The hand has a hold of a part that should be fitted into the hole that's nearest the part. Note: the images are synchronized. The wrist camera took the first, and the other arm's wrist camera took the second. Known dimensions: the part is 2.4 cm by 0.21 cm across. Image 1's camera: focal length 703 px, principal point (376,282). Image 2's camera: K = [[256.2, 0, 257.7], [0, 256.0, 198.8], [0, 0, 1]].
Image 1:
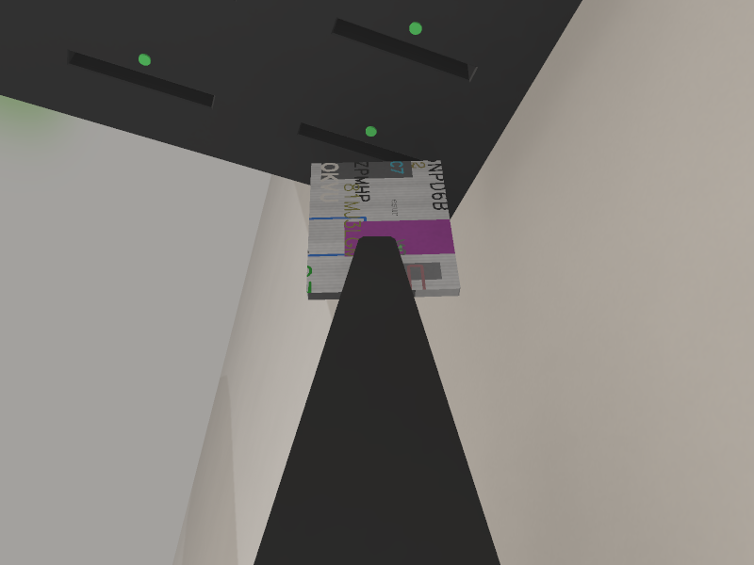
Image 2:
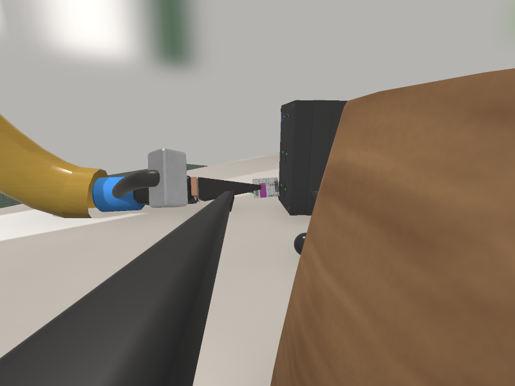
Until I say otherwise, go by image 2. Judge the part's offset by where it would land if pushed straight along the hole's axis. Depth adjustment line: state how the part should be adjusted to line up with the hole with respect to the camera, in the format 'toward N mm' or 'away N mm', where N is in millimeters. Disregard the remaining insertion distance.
toward 1.5 mm
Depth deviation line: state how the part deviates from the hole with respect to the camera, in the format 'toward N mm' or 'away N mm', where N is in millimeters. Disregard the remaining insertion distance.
away 1.5 mm
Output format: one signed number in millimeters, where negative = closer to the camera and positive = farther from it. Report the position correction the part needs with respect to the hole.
-1.5
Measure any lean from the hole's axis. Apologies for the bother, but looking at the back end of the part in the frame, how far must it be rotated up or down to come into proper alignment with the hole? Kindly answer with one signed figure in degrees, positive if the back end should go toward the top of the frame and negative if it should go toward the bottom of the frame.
+4°
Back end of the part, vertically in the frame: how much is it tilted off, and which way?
4°, down
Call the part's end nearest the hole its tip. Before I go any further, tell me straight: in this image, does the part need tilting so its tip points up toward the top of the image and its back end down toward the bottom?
No
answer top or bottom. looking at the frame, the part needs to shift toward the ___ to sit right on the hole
top
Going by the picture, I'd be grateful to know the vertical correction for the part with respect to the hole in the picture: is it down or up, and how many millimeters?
Up, 2.7 mm
